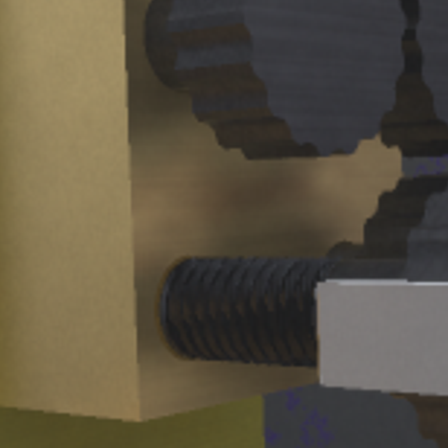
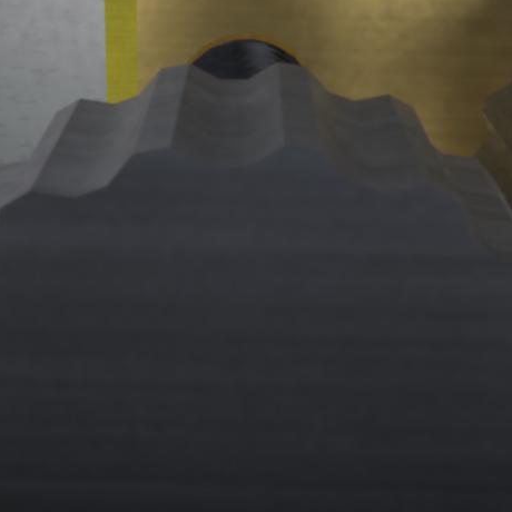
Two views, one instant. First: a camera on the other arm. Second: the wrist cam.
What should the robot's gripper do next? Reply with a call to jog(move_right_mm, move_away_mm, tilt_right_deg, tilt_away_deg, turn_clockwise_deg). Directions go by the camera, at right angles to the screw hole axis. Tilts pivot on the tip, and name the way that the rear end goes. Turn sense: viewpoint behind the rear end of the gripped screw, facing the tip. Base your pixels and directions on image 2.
jog(0.0, 0.0, 0, 0, 0)
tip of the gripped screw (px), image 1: [190, 308]
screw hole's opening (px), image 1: [190, 308]
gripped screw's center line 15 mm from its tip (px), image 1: [251, 310]
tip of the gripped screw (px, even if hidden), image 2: [246, 104]
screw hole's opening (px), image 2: [246, 103]
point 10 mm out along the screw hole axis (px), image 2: [245, 128]
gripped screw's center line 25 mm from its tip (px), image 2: [244, 172]
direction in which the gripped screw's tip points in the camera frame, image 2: [0.01, -0.36, 0.93]
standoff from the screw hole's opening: 0.2 mm
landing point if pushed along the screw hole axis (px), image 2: [246, 103]
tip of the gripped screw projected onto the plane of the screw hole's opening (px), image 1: [190, 308]
